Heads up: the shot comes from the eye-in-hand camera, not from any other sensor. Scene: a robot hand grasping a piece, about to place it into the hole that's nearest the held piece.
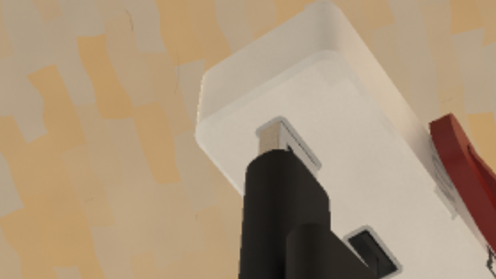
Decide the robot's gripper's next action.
Move the piece 7.4 mm further from the camera. Then slide it straight in.

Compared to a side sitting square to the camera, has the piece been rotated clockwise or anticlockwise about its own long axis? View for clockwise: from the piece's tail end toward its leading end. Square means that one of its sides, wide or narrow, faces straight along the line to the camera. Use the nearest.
Anticlockwise

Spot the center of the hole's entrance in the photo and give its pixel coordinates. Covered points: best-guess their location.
(288, 149)

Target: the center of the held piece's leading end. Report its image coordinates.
(288, 149)

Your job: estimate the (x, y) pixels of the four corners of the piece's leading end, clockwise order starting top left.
(258, 131), (279, 119), (317, 167), (296, 179)

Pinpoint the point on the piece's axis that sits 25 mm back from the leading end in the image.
(287, 232)

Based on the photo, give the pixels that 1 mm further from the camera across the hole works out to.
4.5

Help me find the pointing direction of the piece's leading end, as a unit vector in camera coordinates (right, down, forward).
[0.02, -0.56, 0.83]

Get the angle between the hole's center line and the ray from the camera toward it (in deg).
32°

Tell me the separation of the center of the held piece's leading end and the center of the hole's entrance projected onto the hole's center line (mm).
12.0 mm

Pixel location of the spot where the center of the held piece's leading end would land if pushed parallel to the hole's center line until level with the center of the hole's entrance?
(288, 115)

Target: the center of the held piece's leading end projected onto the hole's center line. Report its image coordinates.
(288, 184)
